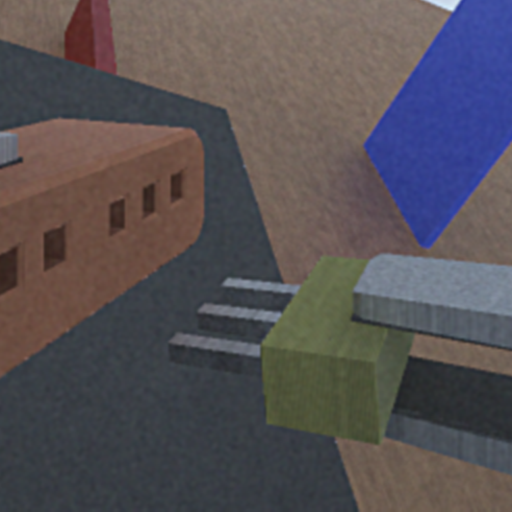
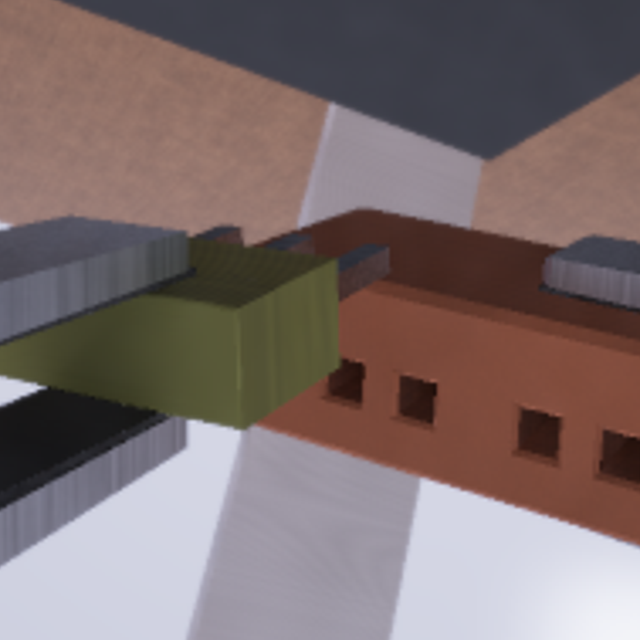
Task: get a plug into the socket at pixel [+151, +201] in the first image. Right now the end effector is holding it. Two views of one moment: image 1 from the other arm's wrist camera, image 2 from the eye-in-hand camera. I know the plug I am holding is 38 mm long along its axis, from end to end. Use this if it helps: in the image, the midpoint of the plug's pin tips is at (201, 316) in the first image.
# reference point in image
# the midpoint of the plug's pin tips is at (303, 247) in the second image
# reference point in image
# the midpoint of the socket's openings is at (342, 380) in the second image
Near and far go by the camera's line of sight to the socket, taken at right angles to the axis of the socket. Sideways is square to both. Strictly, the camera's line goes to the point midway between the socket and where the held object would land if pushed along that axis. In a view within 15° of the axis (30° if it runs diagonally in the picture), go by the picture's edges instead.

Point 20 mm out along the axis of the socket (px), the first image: (243, 213)
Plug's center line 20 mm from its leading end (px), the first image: (298, 329)
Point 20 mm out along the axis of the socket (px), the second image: (260, 428)
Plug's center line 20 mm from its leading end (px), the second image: (209, 292)
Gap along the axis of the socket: 10.3 mm
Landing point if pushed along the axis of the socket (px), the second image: (343, 232)
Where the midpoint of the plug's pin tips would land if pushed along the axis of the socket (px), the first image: (155, 307)

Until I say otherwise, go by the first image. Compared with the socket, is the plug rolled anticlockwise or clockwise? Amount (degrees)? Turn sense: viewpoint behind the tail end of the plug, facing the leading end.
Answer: 4 degrees anticlockwise

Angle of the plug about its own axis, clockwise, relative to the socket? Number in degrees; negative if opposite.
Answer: -4

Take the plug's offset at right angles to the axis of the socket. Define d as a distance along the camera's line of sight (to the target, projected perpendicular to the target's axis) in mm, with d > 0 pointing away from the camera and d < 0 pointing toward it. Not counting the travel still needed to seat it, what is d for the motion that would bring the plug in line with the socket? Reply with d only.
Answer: -9.5

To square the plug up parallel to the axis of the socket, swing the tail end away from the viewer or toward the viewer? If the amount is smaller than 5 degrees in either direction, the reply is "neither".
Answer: neither

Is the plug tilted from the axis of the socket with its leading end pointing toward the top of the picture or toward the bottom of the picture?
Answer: Down

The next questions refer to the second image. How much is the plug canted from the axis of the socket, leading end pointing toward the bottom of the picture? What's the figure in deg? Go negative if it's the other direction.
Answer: -3

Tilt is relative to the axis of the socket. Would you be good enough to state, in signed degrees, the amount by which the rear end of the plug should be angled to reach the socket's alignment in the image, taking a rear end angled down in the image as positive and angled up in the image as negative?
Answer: -3°
